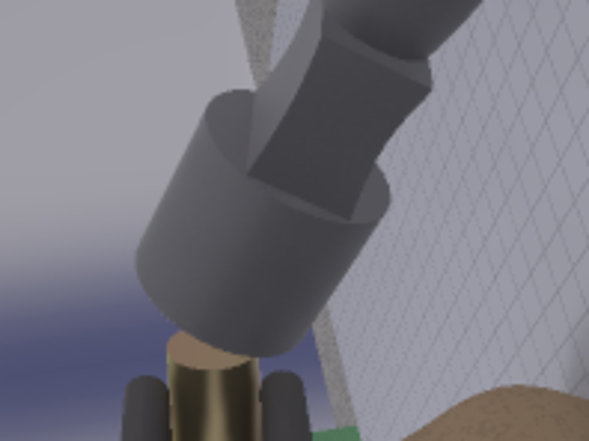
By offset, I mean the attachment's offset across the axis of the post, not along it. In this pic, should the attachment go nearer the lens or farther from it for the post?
Farther
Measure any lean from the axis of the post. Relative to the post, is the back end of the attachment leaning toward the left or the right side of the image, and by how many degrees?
Toward the right side, 25.8 degrees
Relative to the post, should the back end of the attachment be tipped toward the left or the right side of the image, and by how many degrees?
Toward the left side, 25.8 degrees
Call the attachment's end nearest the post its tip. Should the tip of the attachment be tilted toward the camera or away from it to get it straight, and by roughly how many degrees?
Toward the camera, 11.8°
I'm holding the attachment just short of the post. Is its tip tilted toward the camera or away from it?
Away from the camera.
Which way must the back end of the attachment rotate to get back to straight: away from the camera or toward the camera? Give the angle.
Away from the camera, 11.8°
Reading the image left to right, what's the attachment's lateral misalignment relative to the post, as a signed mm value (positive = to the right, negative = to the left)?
+1.5 mm
